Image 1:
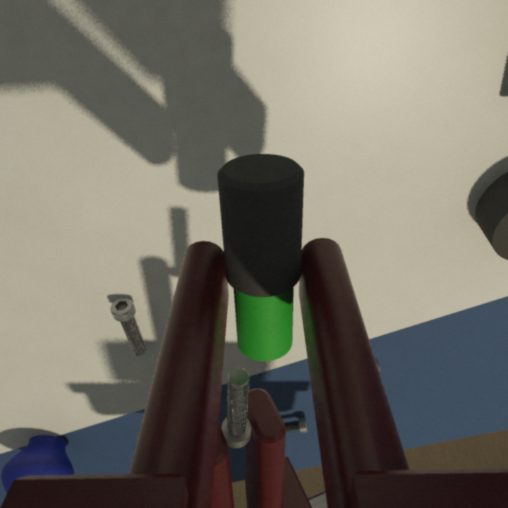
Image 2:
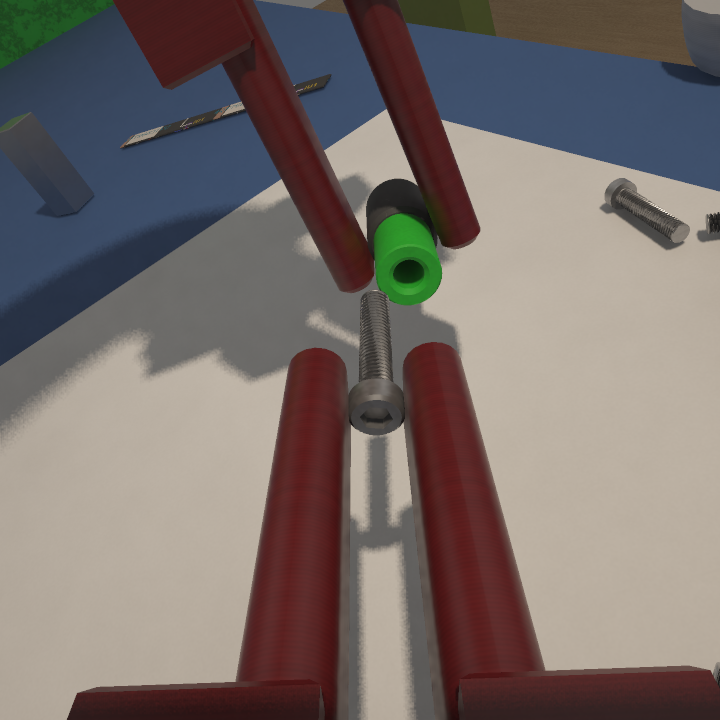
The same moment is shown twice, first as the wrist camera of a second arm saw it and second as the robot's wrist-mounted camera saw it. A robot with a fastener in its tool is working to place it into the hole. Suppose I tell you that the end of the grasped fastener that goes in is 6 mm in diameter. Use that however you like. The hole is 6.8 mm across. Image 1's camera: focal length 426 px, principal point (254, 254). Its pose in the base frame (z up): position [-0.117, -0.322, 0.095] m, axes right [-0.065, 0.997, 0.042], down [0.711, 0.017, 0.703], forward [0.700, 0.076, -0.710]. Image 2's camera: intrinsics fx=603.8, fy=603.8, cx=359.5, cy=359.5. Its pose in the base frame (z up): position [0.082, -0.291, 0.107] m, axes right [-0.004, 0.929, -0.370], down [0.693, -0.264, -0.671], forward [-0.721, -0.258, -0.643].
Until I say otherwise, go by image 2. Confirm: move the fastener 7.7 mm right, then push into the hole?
No. Swing the fastener's rear end 2° right and 9° closer to the camera, pivoting on its tip. Then make that move, and guide it straight in.
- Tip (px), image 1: (238, 376)
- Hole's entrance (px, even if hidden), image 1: (264, 341)
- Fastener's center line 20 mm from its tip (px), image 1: (237, 414)
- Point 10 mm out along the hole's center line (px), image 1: (265, 368)
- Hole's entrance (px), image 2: (409, 276)
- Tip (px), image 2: (374, 301)
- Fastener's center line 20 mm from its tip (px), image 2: (375, 366)
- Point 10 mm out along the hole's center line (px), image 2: (412, 296)
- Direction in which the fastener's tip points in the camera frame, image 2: [0.01, -0.65, 0.76]
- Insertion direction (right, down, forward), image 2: [-0.01, -0.52, 0.85]
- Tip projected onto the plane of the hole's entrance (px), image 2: (373, 279)
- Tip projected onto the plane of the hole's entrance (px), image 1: (236, 348)
